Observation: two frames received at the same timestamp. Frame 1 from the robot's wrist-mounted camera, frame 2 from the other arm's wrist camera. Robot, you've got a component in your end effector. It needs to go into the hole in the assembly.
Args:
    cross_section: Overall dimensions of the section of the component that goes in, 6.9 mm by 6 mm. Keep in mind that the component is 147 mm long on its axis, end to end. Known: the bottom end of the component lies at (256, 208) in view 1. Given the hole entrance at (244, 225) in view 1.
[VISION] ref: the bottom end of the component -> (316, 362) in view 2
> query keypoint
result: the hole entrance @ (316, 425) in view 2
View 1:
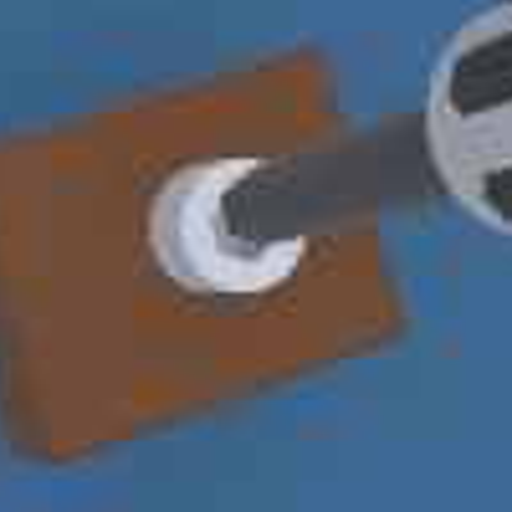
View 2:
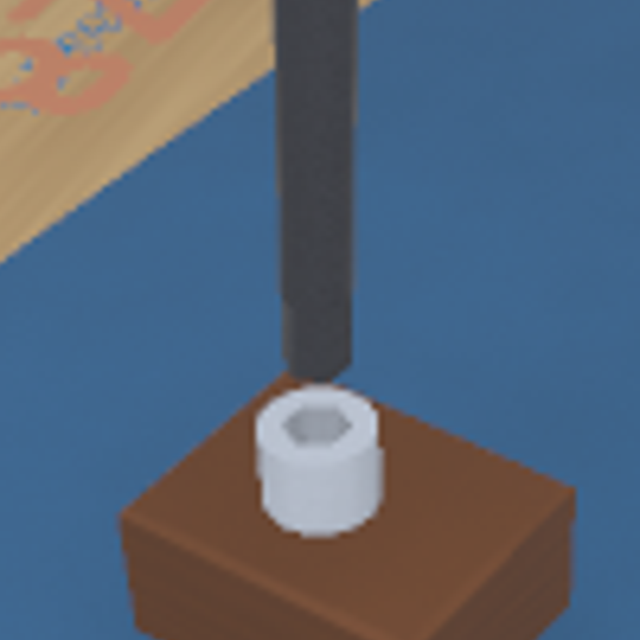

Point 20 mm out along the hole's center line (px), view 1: (326, 219)
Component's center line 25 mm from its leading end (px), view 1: (322, 187)
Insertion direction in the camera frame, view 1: [-0.42, 0.12, 0.90]
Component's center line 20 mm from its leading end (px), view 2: (316, 206)
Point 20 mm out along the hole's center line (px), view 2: (304, 262)
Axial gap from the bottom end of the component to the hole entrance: 10.3 mm
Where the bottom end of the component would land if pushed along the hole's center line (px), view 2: (322, 444)
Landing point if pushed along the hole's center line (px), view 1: (217, 211)

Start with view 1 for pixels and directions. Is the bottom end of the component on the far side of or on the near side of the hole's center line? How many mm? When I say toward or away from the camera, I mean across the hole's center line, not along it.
2.6 mm to the near side

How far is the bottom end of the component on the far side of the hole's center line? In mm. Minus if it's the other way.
-2.6

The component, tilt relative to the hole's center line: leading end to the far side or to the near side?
Far side

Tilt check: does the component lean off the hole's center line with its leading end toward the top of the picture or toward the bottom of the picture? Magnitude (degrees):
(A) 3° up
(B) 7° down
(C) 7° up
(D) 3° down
D

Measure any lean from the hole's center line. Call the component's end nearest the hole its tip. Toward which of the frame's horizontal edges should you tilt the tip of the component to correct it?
Toward the top edge

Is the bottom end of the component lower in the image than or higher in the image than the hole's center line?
Higher

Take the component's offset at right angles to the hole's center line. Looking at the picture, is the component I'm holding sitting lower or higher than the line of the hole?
higher

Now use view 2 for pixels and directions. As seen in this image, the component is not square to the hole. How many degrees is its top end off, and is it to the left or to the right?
3 degrees, to the right
